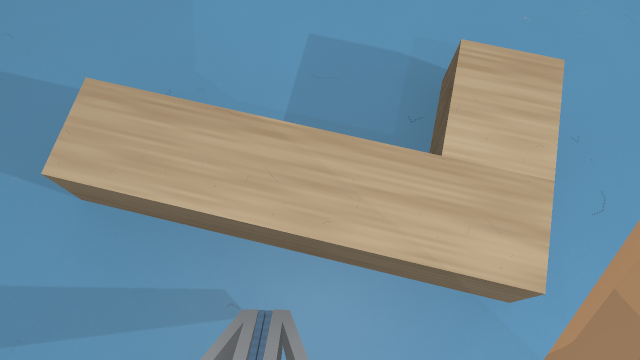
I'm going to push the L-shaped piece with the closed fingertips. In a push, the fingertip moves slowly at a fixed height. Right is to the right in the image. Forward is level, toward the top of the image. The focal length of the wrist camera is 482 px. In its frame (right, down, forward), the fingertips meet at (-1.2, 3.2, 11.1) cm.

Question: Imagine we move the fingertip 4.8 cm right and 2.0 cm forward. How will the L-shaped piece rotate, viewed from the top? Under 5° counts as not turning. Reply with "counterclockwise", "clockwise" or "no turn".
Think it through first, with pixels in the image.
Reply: The push goes from (266, 319) to (464, 237).
In the image, it goes mostly right.
The center of mass is at (344, 175). Projected to the push's height, it's at (343, 179).
The push's line passes below the center of mass.
Pushing right, below the center of mass, turns it counterclockwise.
Answer: counterclockwise
